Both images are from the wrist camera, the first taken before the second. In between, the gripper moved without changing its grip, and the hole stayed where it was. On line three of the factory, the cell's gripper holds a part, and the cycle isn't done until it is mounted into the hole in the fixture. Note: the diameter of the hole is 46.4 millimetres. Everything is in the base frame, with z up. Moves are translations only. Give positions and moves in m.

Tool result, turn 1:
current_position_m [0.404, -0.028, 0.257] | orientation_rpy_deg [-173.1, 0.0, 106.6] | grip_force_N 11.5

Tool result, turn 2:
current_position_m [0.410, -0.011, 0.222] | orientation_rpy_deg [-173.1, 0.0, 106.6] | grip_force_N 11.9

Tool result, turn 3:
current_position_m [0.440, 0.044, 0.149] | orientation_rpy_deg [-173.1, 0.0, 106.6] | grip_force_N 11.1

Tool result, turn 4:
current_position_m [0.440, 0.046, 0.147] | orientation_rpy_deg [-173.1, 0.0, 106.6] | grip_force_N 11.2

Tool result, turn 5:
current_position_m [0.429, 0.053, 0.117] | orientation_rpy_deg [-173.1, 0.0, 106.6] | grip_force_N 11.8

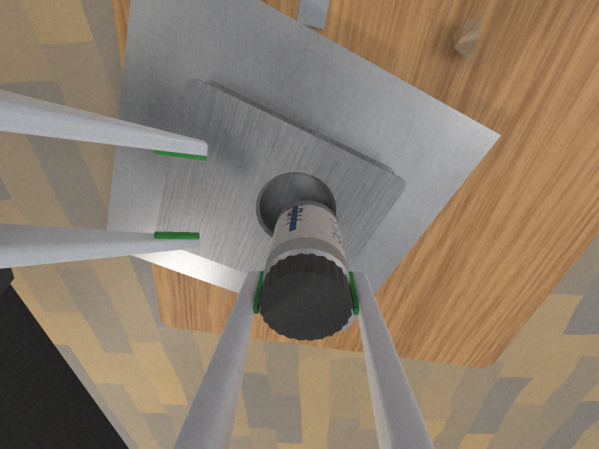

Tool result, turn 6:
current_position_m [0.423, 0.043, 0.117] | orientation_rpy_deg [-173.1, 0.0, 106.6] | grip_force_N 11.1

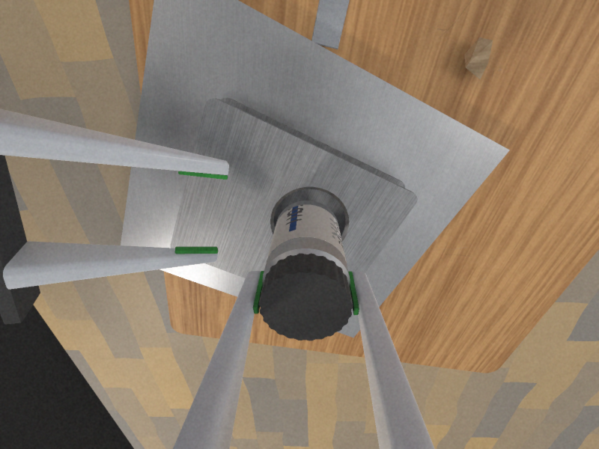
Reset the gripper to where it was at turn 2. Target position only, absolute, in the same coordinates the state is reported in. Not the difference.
[0.410, -0.011, 0.222]

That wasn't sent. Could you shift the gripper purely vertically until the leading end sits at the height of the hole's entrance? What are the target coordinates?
[0.423, 0.043, 0.114]
